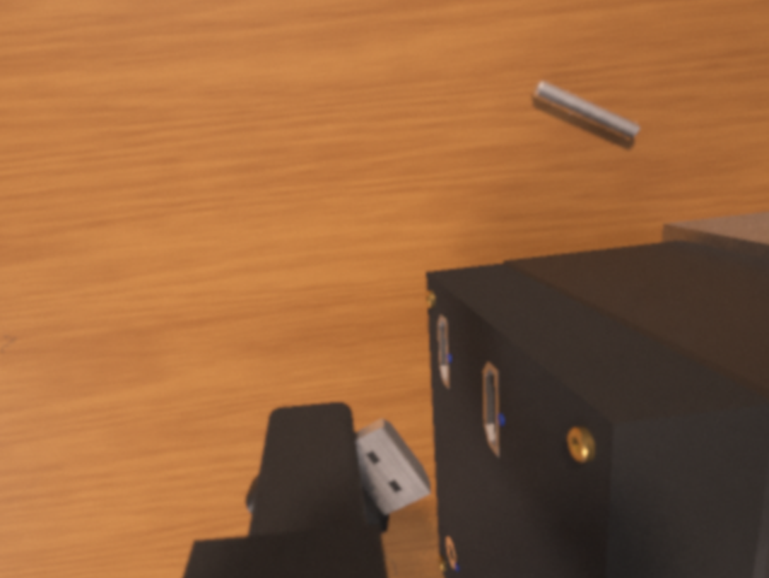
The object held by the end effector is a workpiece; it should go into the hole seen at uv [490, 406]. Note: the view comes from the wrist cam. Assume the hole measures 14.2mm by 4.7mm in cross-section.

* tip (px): (407, 451)
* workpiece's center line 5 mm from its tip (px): (380, 465)
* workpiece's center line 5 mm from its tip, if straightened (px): (376, 456)
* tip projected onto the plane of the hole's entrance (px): (517, 437)
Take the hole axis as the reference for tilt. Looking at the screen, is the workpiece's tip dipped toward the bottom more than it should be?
No
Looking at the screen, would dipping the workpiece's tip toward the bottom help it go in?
Yes
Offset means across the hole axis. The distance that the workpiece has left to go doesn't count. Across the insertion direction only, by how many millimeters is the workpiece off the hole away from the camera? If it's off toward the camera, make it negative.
-10.4 mm
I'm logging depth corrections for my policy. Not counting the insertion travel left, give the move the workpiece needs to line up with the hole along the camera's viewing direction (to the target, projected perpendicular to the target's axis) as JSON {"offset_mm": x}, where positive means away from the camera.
{"offset_mm": 10.4}
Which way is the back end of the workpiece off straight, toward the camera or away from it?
Away from the camera, by 27.4°.
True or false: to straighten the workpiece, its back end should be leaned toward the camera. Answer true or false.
true
